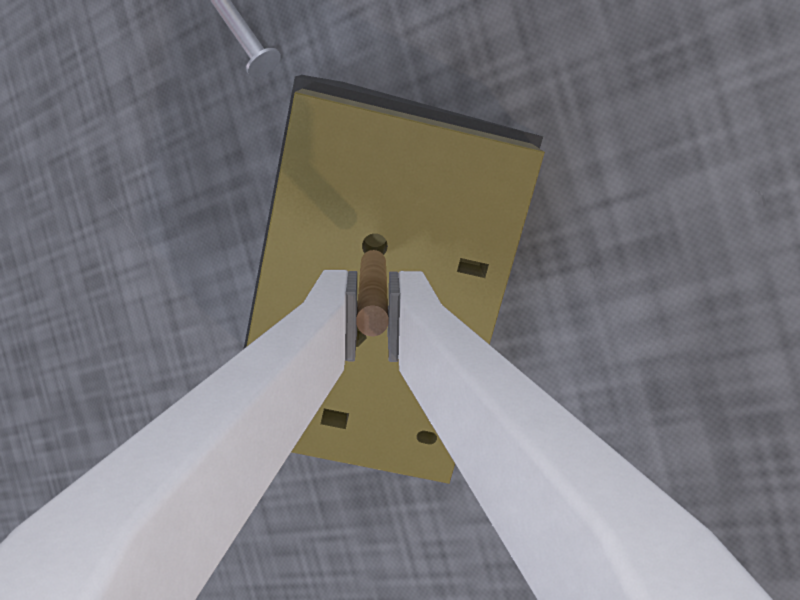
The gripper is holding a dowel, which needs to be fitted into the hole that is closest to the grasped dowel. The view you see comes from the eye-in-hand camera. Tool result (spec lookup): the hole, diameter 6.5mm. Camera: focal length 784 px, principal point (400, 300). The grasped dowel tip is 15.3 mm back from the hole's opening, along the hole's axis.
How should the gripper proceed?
It's lined up and straight, so push it straight in.
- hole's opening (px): (374, 246)
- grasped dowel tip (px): (373, 262)
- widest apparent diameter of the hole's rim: 26 px
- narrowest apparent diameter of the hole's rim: 25 px
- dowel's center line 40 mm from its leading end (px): (372, 316)
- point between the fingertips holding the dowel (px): (372, 302)
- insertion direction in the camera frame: [-0.02, -0.30, 0.95]
